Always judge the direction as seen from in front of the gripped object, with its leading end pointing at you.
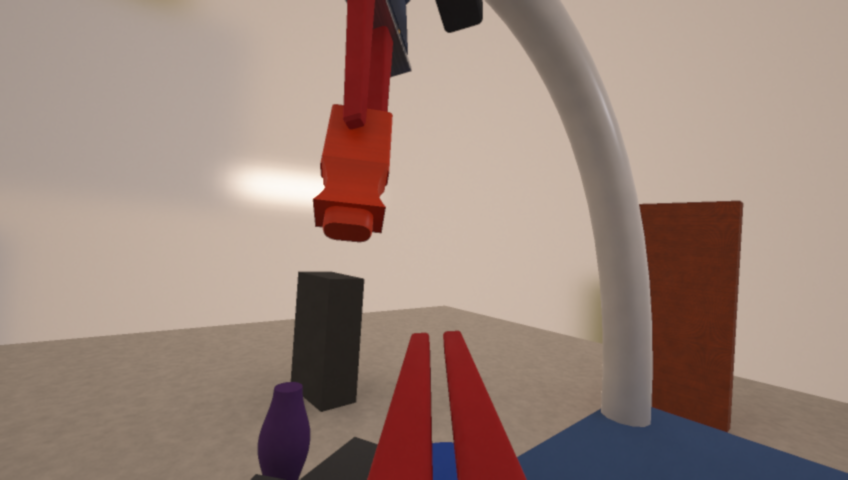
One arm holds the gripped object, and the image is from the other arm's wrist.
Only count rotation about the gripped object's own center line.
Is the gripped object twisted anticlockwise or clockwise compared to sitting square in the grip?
clockwise
